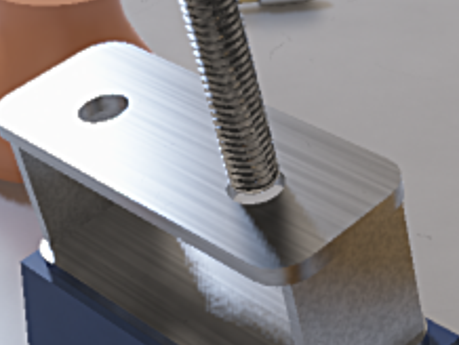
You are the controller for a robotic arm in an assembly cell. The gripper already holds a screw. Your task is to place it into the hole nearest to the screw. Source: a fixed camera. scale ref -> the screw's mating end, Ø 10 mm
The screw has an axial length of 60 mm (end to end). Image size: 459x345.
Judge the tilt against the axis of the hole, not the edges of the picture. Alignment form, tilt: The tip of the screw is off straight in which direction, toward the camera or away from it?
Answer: The tip is off straight by 4.6° away from the camera.
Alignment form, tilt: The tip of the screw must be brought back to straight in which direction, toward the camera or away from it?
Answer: The tip must be brought back 4.6° toward the camera.
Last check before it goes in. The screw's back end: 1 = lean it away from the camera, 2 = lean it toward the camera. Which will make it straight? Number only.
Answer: 1
